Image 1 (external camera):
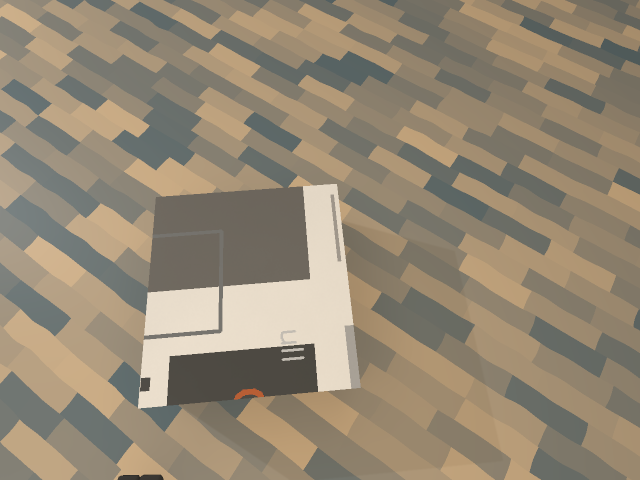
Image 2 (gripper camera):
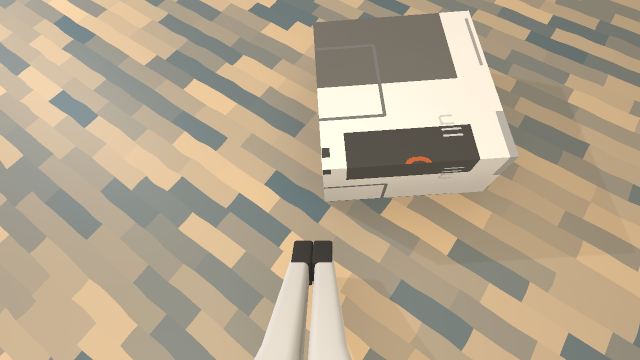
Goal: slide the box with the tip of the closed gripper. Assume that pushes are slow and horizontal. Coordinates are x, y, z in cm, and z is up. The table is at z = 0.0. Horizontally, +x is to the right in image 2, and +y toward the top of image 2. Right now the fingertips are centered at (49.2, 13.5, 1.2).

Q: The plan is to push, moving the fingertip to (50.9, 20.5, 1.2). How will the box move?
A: It slides, and turns clockwise by about 20° (seen from above).

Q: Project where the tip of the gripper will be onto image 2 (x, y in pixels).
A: (345, 123)

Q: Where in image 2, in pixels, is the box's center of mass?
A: (396, 106)
